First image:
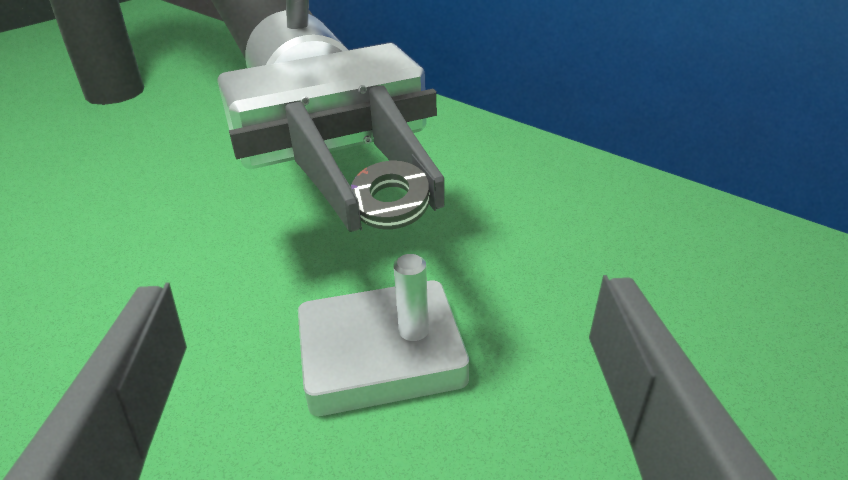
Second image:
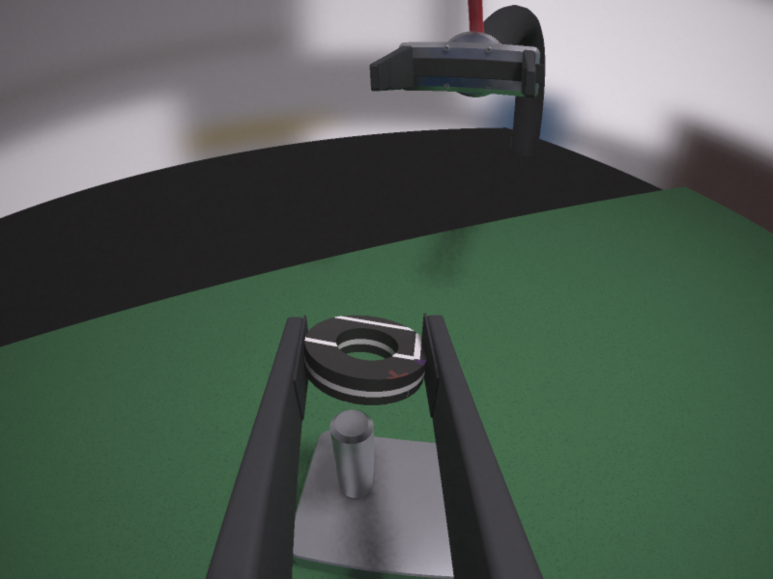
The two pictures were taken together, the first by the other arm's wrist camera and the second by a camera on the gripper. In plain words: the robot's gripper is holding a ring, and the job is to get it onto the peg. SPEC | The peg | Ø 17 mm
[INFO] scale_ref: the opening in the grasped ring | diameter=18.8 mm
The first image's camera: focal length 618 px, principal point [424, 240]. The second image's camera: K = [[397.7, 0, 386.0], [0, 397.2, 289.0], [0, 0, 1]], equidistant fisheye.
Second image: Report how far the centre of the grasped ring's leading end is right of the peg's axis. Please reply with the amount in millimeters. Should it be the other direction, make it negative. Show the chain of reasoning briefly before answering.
Lower end at [364, 368], peg at [351, 423]
Gap along the axis ≈ 35.8 mm
Pushed straight on, it lands at [366, 434]
Its miss has a component of 14.1 px right
Scale that way ≈ 2.65 px/mm
Offset = 14.1 / 2.65 = 5.3 mm
Final answer: 5.3

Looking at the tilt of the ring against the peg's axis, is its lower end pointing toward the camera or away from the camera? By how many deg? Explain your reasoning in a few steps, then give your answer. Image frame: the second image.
If it were straight, the ring would be seen about 44° from end-on
It's seen about 56° from end-on
Its top leans 56 - 44 = 12° away from the camera, so its lower end points toward the camera
Final answer: toward, 12°

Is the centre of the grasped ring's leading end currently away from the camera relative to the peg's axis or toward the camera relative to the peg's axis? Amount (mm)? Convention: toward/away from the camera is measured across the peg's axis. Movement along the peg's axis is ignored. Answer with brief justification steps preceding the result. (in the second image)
The second image: lower end at [364, 368], peg at [351, 423]
The first image: lower end at [391, 200], peg at [409, 261]
Let g be the gap along the axis, d the offset away from the second image's camera, and s the offset to the right in the second image
s ≈ 5.3 mm
In the second image it looks 16.8 mm out along the axis: 0.6 g + 0.8 d - 0.02 s = 16.8
In the first image it looks 29.9 mm out along the axis: 0.78 g - 0.58 d - 0.23 s = 29.9
Solving: g = 35.7 mm, d = -5.6 mm
Final answer: toward, 5.6 mm
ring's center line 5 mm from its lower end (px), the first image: [390, 193]
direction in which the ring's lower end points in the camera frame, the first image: [0.07, 0.64, 0.77]
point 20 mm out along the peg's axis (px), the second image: [349, 389]
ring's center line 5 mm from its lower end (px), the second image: [365, 354]
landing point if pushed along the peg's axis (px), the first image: [395, 258]

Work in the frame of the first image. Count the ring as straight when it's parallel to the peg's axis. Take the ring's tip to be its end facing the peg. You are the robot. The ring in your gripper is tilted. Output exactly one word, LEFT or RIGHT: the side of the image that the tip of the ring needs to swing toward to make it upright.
LEFT

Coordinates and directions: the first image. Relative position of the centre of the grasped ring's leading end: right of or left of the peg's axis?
left

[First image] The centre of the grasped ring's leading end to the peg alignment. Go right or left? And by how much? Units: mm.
right, 6.9 mm

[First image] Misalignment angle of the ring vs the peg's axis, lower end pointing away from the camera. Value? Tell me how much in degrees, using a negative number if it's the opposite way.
13

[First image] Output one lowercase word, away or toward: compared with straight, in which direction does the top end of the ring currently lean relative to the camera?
toward
